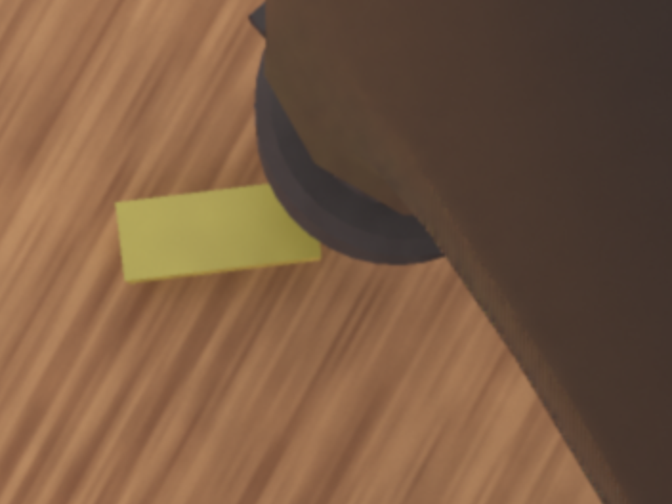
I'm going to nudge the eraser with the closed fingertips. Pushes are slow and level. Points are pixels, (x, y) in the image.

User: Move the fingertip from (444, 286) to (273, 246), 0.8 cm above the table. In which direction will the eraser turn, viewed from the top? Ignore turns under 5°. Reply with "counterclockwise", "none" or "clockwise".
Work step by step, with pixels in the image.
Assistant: In the image, it goes mostly left.
The center of mass is at (219, 231).
The push's line passes through the center of mass.
Pushing left, through the center of mass, slides it with almost no turn.
Answer: none
